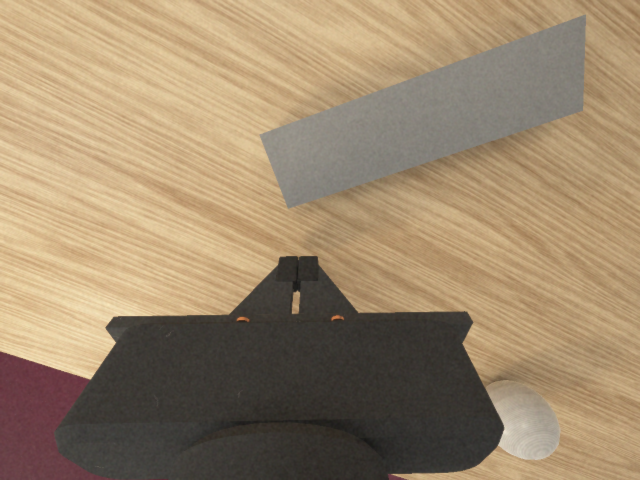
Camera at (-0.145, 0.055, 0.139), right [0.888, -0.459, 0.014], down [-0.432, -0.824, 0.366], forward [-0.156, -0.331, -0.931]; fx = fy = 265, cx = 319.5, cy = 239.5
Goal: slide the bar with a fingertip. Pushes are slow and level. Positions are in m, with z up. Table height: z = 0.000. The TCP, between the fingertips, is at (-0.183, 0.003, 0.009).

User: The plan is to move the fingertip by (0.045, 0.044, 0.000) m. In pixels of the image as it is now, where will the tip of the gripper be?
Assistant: (337, 145)

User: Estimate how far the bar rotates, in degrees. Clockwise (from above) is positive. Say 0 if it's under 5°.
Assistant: 18
